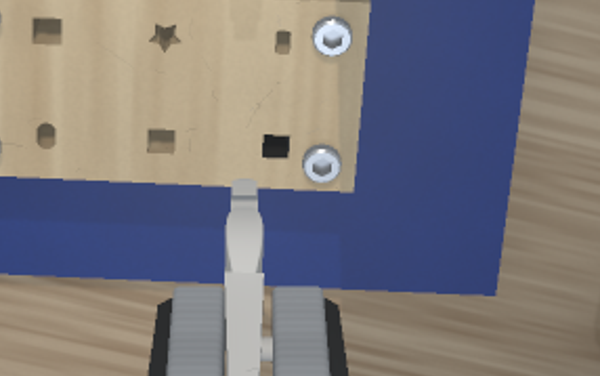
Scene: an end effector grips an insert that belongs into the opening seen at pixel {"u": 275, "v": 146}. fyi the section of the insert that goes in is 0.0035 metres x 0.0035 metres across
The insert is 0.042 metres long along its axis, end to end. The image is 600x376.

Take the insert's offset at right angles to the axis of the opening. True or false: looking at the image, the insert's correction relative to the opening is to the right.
True
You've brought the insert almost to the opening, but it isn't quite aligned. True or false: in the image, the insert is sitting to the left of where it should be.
True
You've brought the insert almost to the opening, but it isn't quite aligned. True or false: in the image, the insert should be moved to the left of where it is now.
False
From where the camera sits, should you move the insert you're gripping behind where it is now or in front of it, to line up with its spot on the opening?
Behind
